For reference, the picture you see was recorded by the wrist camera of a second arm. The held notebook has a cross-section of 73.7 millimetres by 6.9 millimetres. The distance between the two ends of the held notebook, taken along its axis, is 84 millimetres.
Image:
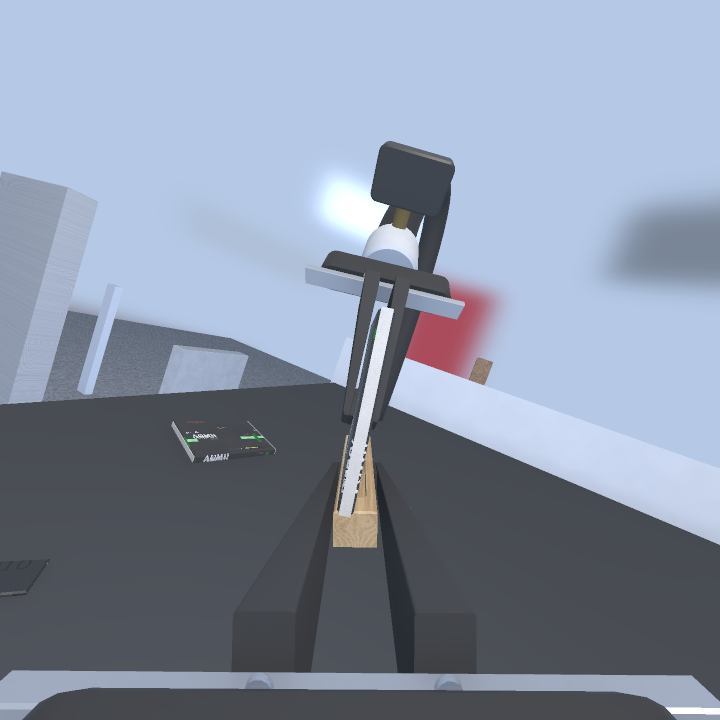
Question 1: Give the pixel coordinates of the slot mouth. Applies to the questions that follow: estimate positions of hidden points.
[358, 462]
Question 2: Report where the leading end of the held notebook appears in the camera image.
[348, 472]
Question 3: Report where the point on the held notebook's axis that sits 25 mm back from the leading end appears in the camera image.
[357, 428]
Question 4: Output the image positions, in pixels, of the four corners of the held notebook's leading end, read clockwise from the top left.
[347, 446], [354, 448], [350, 516], [338, 514]
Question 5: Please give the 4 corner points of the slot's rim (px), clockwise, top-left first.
[353, 440], [364, 440], [366, 497], [348, 497]
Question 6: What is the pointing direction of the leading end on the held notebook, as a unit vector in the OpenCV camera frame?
[-0.20, 0.98, 0.05]
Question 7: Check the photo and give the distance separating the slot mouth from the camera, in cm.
17.7 cm
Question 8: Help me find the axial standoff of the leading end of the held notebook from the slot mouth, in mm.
3
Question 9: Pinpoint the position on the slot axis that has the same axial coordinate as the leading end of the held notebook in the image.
[358, 456]
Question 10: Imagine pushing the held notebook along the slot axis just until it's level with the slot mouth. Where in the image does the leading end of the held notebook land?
[348, 479]
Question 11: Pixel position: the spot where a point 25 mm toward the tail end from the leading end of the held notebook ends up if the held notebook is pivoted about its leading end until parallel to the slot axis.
[349, 427]
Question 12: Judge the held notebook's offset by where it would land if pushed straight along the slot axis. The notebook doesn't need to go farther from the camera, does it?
Yes, it does.
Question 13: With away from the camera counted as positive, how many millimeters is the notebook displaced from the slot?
-21 mm
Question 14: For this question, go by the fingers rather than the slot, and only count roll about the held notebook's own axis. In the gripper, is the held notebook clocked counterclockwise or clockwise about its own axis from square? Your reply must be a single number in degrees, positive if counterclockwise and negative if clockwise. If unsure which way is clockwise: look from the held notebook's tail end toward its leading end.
0
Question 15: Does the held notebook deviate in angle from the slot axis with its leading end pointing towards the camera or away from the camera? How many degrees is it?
1° towards
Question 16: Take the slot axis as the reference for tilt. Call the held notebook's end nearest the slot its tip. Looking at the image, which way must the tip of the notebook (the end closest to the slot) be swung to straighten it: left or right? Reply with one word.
right
